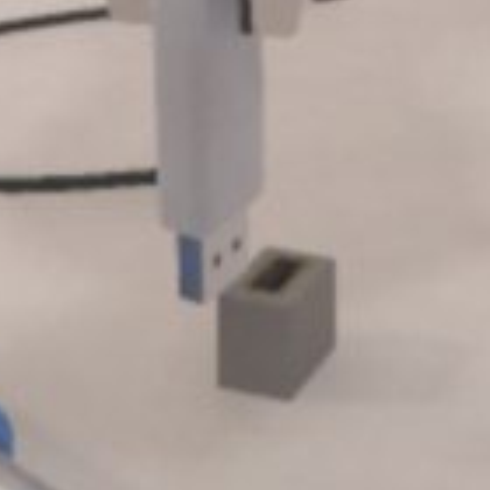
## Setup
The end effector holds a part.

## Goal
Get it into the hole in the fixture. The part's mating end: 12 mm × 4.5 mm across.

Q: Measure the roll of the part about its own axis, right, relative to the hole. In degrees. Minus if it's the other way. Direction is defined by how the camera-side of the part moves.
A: -8

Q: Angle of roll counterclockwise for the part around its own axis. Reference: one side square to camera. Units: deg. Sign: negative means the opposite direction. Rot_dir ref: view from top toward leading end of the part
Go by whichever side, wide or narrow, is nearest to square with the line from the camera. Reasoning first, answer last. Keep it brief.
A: Across its leading end, its midline runs from (200, 279) to (227, 287)
Square to the camera, that would run from (198, 283) to (230, 283)
So it's rolled about 33° clockwise
Final answer: -33

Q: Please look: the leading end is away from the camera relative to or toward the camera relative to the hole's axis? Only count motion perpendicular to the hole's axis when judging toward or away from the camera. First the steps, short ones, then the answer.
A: Leading end at (214, 283), hole at (277, 274)
Gap along the axis ≈ 9.0 mm
Pushed straight in, it lands at (214, 341)
Its miss has a component of 67.0 px toward the camera
Scale that way ≈ 2.96 px/mm
Offset = 67.0 / 2.96 = 22.6 mm
Final answer: toward

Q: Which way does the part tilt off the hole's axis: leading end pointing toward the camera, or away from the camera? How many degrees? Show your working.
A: If it were straight, the part would be seen about 65° from end-on
It's seen about 59° from end-on
Its top leans 65 - 59 = 6° toward the camera, so its leading end points away from the camera
Final answer: 6° away

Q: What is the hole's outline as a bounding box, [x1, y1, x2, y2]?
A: [247, 257, 306, 293]

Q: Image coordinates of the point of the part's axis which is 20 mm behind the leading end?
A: (211, 156)

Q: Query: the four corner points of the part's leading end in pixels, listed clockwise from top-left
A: (177, 298), (222, 260), (249, 269), (204, 307)

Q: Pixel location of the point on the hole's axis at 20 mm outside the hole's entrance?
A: (277, 153)

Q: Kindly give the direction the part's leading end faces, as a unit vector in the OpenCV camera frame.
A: [0.03, 0.94, 0.34]

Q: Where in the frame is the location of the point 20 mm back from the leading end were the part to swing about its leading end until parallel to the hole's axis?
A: (212, 150)

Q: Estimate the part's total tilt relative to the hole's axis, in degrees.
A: 6
